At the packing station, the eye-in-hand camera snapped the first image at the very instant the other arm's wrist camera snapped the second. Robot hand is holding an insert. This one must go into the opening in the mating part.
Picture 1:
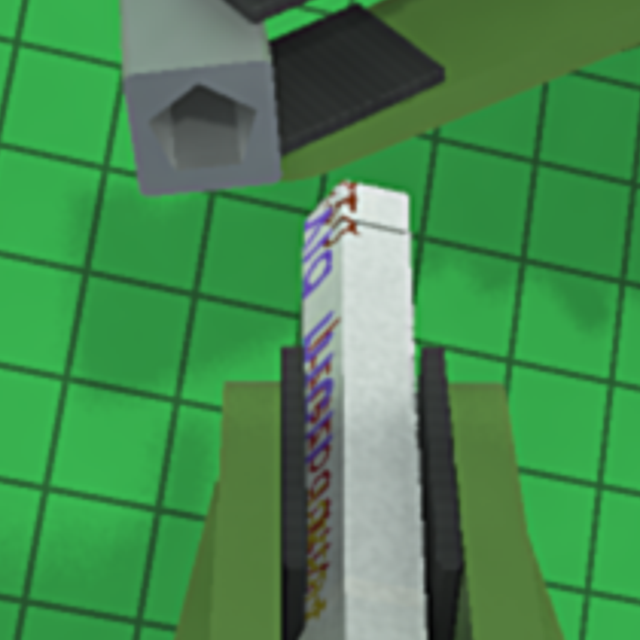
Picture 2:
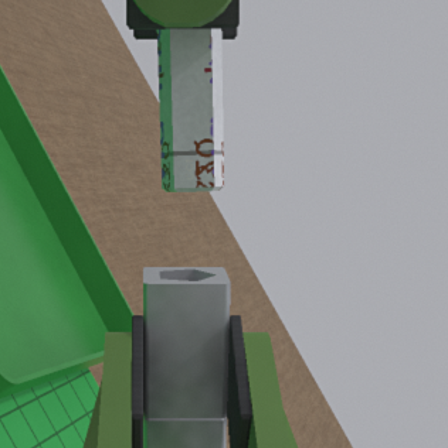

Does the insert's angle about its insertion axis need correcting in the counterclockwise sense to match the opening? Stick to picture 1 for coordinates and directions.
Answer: No.
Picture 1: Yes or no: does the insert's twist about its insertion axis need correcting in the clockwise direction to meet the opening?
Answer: Yes
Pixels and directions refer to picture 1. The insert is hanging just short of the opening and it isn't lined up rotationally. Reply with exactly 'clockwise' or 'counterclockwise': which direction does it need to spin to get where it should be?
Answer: clockwise
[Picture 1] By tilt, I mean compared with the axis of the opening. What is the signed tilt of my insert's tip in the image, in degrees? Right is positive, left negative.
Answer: 6°
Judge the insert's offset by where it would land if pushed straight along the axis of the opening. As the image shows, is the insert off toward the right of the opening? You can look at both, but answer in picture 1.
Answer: Yes
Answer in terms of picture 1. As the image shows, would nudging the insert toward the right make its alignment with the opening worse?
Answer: Yes
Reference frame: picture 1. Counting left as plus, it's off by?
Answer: -11.6 mm
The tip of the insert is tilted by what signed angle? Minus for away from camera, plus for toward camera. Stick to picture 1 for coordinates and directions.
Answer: +2°
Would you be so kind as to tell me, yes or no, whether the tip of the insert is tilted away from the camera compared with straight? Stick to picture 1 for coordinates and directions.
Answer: No
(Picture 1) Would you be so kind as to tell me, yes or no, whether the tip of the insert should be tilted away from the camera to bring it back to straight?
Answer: Yes
